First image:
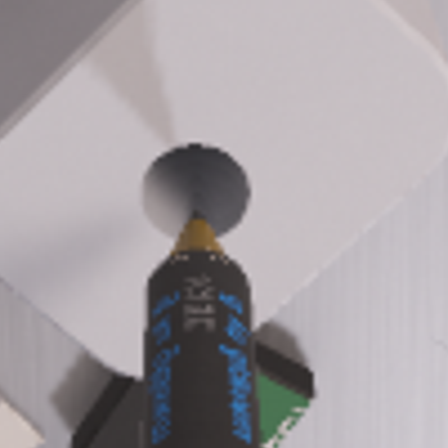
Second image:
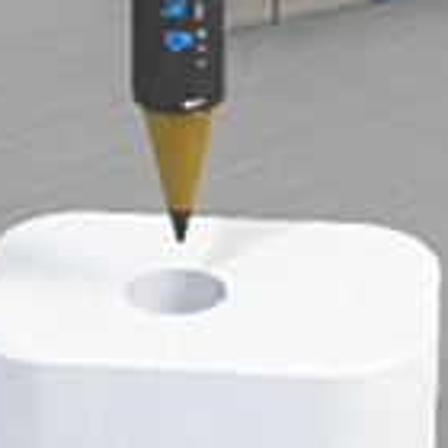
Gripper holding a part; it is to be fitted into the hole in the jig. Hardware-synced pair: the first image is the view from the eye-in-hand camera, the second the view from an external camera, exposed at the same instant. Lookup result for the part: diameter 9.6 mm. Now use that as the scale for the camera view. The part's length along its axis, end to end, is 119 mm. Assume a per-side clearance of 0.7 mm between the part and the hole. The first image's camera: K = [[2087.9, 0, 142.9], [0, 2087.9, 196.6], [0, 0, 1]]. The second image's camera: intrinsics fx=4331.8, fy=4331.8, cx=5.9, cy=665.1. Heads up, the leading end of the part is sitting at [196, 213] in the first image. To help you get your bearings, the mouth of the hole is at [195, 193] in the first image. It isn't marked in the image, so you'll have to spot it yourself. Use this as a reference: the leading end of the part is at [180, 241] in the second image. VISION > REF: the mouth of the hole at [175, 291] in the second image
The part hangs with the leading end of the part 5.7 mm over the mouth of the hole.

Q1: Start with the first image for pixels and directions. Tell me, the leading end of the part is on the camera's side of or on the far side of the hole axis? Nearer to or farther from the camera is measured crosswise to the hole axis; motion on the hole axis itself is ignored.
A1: Camera's side
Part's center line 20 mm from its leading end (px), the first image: [198, 314]
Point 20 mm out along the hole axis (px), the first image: [198, 290]
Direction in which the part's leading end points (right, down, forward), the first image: [0.01, -0.44, 0.90]
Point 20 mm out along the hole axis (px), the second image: [174, 117]
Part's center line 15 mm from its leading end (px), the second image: [179, 109]
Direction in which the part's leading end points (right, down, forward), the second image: [0.03, 0.86, 0.52]
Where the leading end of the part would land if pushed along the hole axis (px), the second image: [180, 290]
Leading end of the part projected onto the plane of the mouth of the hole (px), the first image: [195, 187]
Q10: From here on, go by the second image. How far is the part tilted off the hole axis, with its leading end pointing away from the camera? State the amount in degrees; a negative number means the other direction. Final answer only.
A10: 0
